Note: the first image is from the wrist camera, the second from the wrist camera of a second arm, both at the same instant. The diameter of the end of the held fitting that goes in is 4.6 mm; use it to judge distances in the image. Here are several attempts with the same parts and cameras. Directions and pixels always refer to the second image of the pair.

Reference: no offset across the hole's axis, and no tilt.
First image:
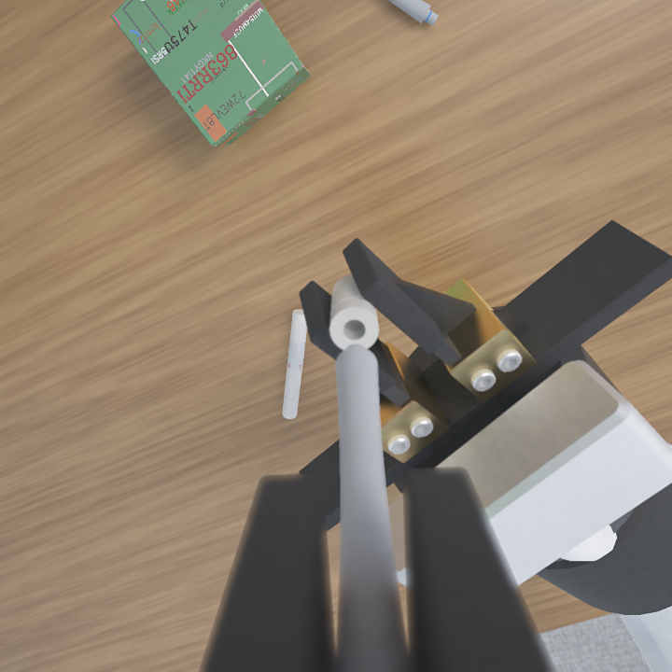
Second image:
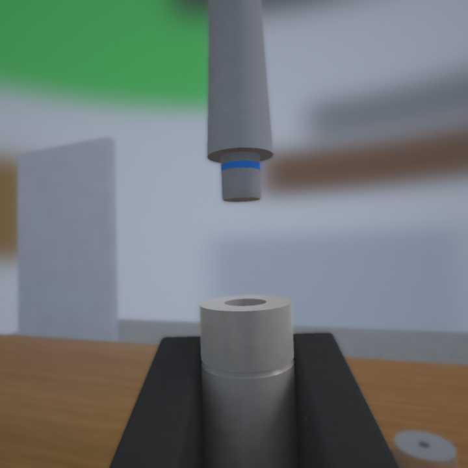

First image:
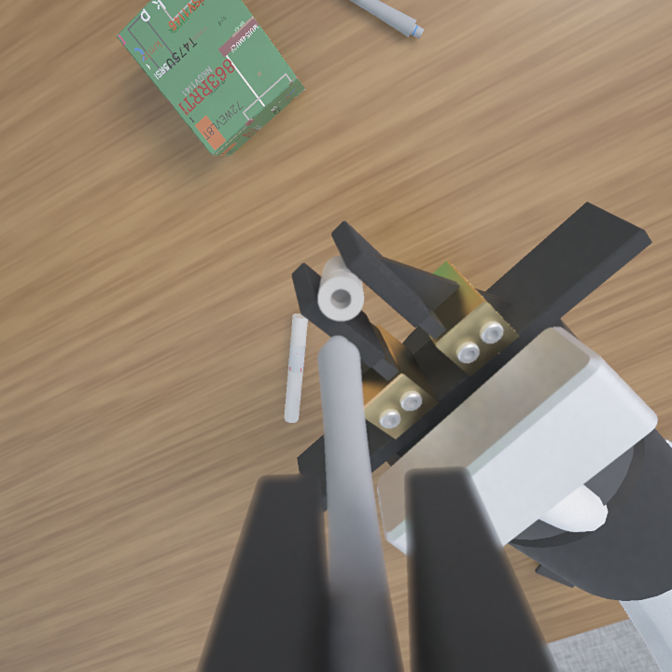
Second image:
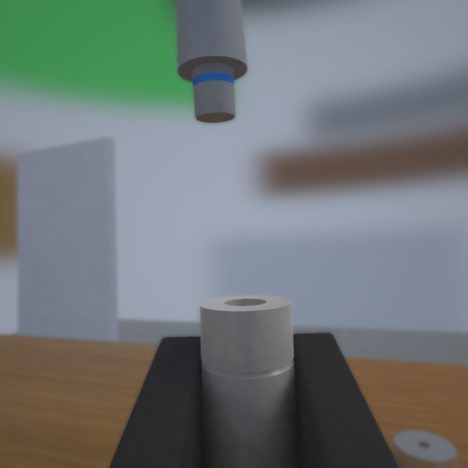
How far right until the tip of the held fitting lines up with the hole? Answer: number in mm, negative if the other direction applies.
3
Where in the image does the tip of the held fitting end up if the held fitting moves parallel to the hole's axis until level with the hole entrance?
(221, 305)

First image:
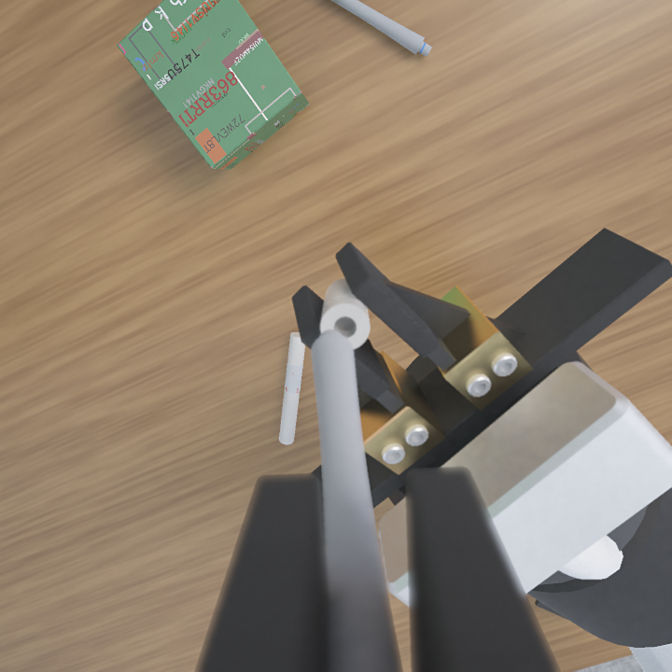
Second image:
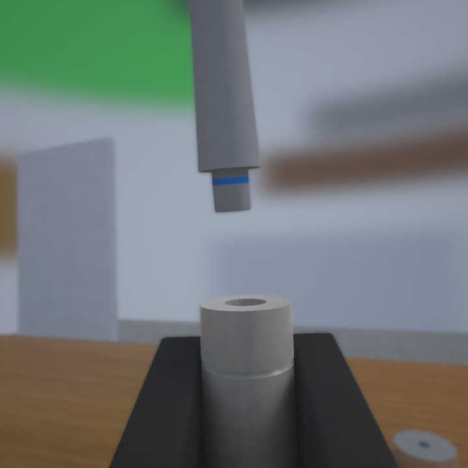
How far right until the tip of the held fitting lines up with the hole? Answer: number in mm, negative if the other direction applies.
1
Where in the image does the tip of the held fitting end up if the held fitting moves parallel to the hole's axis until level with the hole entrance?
(236, 298)

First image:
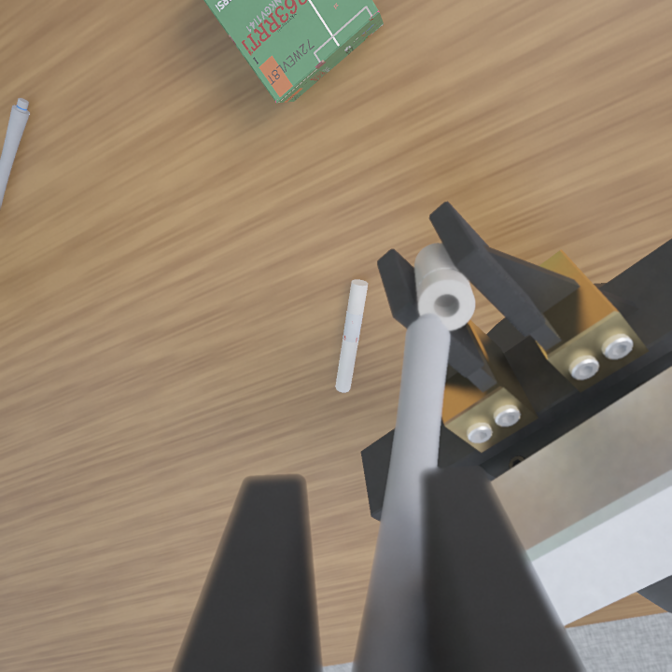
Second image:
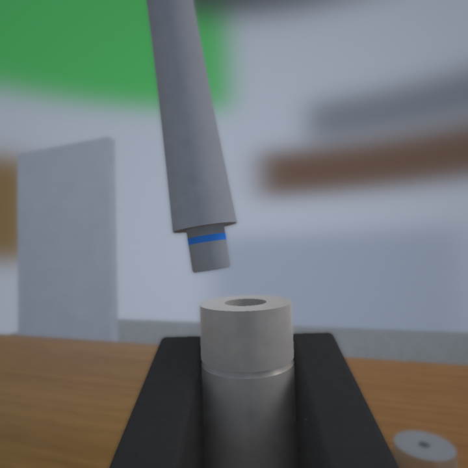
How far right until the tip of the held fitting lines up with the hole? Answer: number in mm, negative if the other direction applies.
4
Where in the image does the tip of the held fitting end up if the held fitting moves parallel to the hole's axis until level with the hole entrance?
(212, 301)

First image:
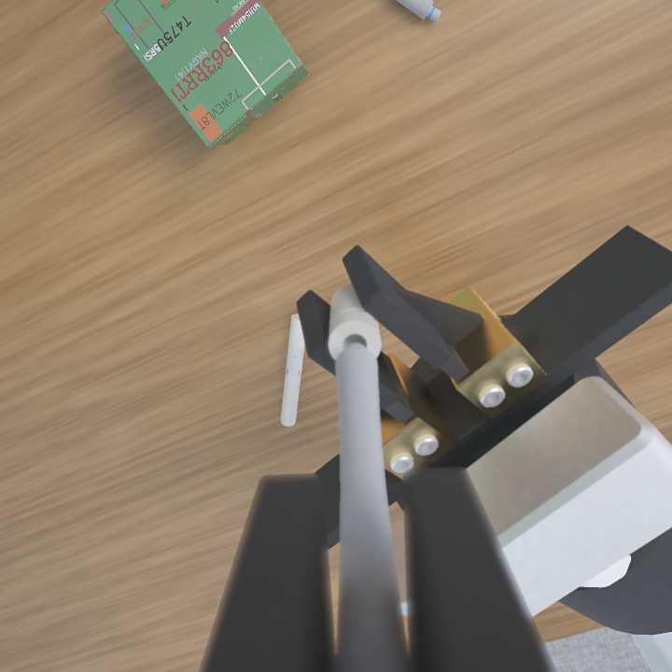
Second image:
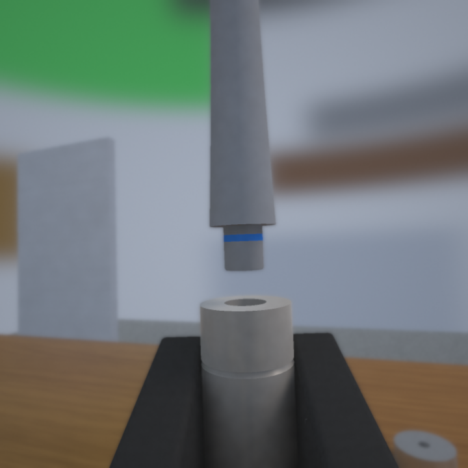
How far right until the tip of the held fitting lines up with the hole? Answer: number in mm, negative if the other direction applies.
0
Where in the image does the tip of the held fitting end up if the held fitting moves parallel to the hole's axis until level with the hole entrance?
(245, 302)
